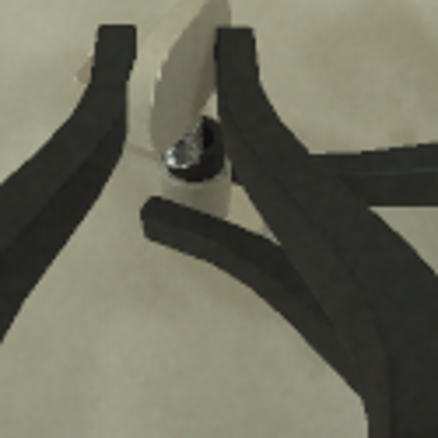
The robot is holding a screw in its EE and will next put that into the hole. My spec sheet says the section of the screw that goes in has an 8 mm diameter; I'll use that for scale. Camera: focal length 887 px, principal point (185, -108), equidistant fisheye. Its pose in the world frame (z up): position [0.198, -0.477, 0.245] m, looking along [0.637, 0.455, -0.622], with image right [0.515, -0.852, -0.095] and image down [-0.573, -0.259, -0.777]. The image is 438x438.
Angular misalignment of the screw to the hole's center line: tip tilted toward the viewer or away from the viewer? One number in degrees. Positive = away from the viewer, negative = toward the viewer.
-5
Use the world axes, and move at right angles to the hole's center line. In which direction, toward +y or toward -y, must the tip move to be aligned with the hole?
+y
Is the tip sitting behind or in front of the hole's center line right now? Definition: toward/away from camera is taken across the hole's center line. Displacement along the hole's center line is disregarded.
in front
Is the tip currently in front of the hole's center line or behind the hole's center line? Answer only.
in front
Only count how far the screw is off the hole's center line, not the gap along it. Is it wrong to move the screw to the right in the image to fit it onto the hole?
No
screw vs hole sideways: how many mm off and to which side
3 mm, left
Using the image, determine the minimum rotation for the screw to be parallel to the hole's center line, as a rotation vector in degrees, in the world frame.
[2, -5, 0]
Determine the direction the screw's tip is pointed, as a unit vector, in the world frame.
[-0.25, -0.03, -0.97]
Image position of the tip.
(180, 156)
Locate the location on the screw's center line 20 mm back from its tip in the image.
(181, 75)
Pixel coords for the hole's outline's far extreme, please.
(194, 120)
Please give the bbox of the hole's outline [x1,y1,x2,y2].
[175, 120, 214, 148]
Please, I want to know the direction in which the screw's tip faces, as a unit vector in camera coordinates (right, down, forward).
[-0.01, 0.90, 0.43]
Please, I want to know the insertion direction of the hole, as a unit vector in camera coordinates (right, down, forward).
[0.01, 0.86, 0.51]
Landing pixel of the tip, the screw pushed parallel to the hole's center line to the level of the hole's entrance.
(180, 177)
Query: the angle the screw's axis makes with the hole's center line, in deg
5
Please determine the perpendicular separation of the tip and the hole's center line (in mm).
12
